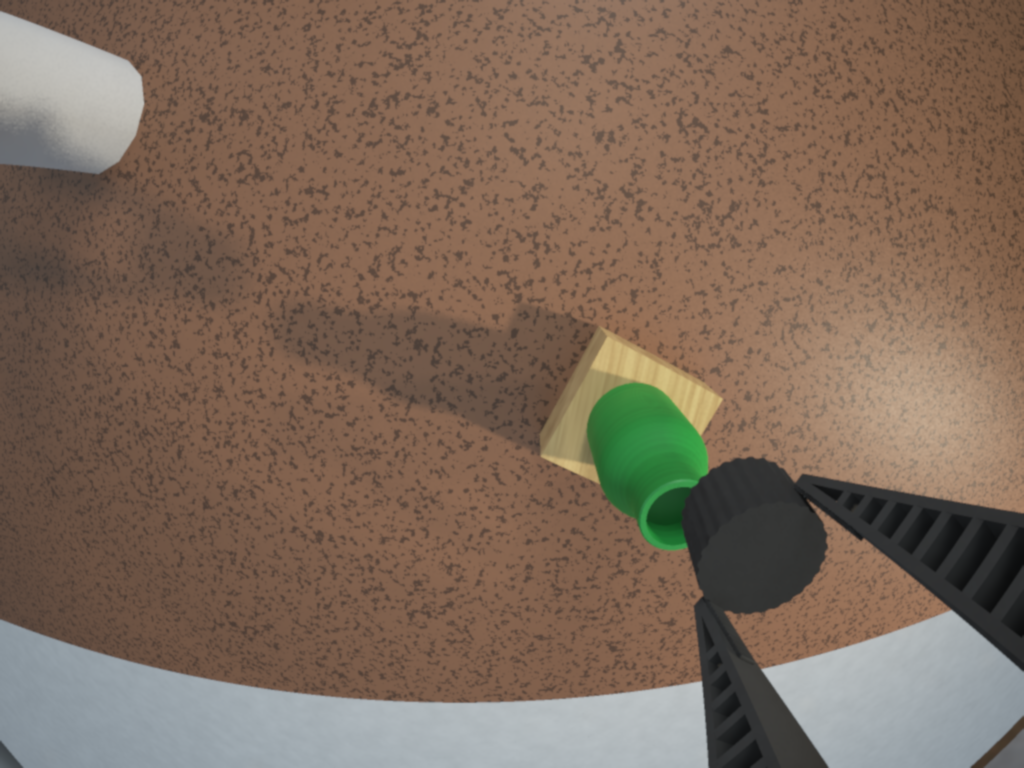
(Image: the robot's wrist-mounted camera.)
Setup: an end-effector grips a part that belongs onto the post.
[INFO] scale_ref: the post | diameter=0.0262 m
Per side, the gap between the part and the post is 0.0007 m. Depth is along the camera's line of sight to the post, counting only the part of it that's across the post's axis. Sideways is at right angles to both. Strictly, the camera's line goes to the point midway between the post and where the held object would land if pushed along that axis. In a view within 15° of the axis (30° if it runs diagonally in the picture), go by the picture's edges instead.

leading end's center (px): [740, 511]
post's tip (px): [679, 517]
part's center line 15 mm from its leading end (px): [755, 544]
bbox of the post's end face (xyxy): [640, 481, 716, 549]
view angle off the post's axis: 34 degrees
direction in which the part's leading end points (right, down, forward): [0.12, -0.30, 0.95]
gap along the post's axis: 27 mm
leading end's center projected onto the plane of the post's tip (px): [708, 468]
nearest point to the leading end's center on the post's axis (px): [703, 566]
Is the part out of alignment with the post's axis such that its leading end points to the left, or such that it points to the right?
right
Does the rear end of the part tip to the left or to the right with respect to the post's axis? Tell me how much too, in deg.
5 degrees left
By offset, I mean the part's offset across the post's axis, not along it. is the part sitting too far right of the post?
yes
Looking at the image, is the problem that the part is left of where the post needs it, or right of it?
It's right of it.
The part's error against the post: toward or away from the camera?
Toward
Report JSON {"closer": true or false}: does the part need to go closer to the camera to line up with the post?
{"closer": false}
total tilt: 5 degrees
